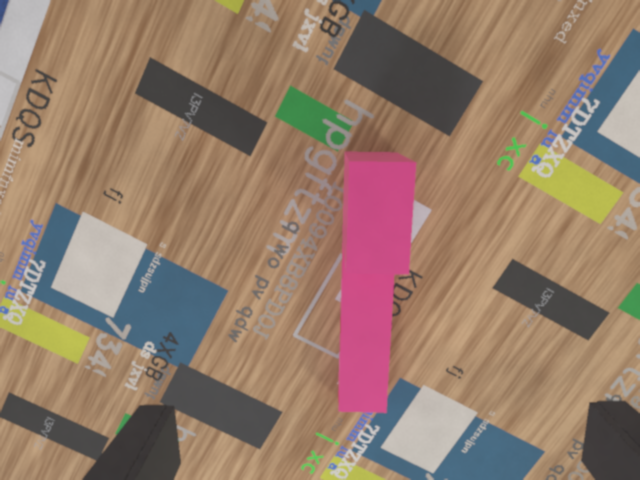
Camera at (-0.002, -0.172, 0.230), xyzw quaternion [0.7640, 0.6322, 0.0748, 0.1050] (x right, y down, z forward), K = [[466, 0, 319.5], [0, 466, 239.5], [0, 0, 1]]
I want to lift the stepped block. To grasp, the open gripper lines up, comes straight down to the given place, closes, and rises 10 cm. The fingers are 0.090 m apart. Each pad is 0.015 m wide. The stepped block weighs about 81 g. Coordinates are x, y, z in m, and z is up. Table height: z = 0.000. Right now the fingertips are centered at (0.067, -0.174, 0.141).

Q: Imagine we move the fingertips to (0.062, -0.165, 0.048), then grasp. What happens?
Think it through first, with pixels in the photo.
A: Open fingertips: (265, 272) and (484, 269)
Their height above the table: 0.048 m
Way in: clear.
The fingers overlap it by 0.004 m from their tips.
Width at the pads: 0.025 m
Once gripped, the pads press on it head-on.
Weight: about 81 g
Center of mass: (370, 253), 0.004 m horizontally from the middle of where it's gripped
The pads can hold that.
Answer: It's held firmly, and lifts cleanly.

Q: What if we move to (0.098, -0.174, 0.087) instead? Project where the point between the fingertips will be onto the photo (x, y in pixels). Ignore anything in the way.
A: (377, 406)

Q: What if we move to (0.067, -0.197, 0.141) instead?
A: (274, 448)

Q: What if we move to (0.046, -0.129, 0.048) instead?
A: (458, 216)
